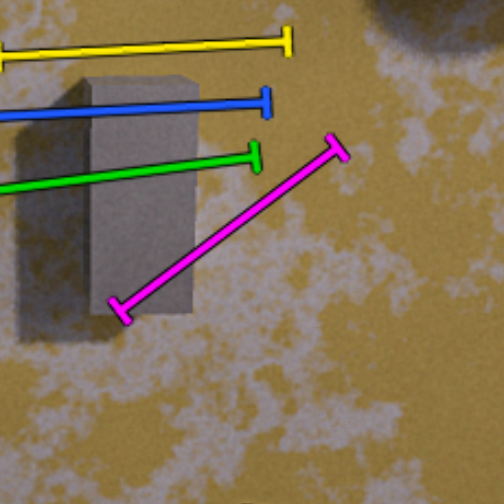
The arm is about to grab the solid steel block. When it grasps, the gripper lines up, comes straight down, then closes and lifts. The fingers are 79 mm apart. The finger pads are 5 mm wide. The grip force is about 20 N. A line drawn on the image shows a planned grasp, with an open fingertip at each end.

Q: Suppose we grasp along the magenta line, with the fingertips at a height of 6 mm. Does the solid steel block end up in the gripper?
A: No
